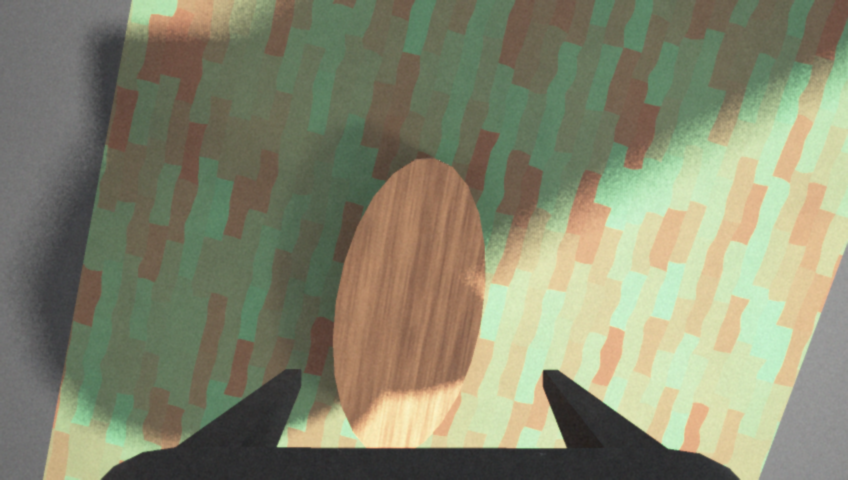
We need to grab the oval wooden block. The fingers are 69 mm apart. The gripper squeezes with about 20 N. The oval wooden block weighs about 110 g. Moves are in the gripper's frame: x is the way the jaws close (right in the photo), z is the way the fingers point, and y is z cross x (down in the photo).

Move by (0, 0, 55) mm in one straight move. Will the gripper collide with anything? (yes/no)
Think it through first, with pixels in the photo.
Path of the gripper's tip: (422, 377) to (422, 322)
Height above the table: 98 mm to 43 mm
Nothing is in the way.
Answer: no

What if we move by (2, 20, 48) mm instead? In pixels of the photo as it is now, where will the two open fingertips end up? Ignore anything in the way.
(334, 379) and (520, 379)

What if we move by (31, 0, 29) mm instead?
(410, 344) and (616, 344)
